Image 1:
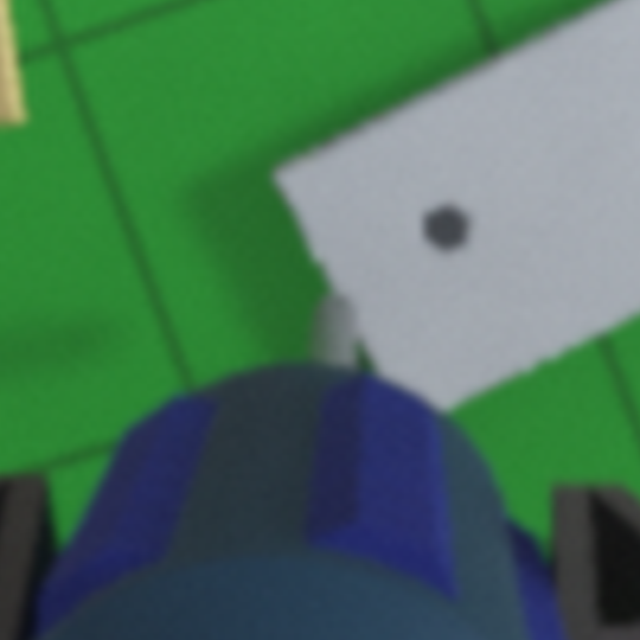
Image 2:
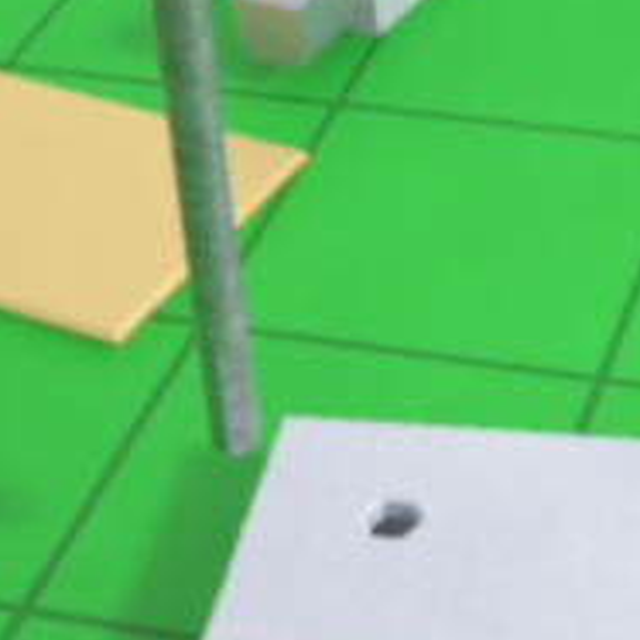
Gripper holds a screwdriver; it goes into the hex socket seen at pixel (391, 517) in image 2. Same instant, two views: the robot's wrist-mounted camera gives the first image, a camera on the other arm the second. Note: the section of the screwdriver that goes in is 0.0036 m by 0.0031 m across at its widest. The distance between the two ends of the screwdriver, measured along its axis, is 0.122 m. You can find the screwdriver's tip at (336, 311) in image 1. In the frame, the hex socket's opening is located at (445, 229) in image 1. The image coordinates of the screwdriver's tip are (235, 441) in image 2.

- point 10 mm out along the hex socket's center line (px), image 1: (445, 246)
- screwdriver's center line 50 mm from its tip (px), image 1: (321, 436)
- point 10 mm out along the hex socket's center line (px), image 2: (380, 413)
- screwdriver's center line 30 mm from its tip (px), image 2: (190, 90)
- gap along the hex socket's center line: 7.4 mm
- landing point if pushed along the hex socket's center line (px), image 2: (247, 518)
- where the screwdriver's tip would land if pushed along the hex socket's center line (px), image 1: (340, 296)
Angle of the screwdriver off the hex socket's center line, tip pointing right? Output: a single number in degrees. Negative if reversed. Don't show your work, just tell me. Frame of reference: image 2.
-1
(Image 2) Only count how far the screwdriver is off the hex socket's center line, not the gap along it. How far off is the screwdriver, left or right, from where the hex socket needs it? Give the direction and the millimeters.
10.5 mm left
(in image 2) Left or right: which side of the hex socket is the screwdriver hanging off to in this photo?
left
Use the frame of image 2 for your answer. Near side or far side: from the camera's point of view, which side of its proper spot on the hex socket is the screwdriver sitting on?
Far side
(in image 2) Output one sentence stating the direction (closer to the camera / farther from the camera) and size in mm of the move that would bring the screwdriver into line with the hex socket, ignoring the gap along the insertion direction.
Move it 2.2 mm closer to the camera.
